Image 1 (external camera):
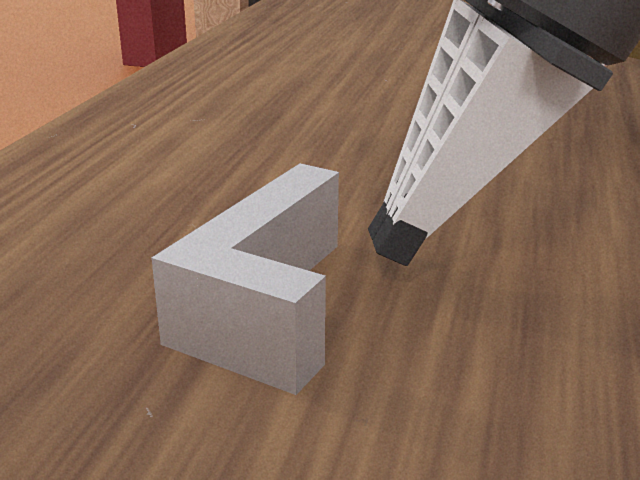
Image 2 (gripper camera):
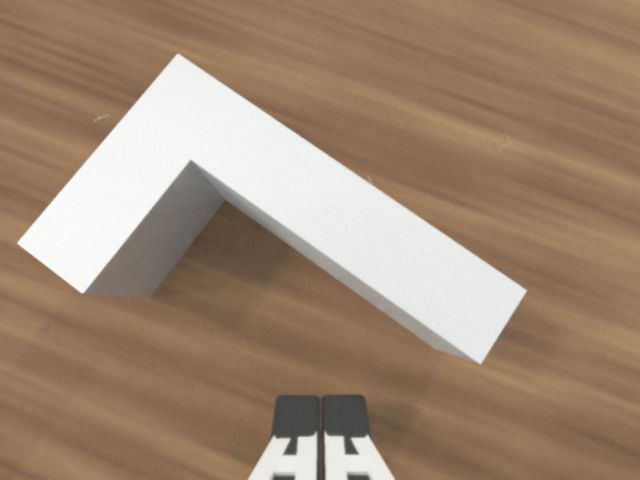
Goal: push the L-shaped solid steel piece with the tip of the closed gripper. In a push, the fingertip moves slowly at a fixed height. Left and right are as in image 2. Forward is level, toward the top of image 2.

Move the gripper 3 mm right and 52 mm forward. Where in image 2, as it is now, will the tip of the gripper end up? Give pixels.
(331, 186)

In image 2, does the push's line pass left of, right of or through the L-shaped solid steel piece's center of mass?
Right of it

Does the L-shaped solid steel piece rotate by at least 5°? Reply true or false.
true

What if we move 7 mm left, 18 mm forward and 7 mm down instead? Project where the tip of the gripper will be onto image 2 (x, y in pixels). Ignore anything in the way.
(293, 333)

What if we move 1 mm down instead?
(320, 416)

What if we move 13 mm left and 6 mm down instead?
(264, 411)

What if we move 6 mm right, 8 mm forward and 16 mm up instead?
(351, 392)
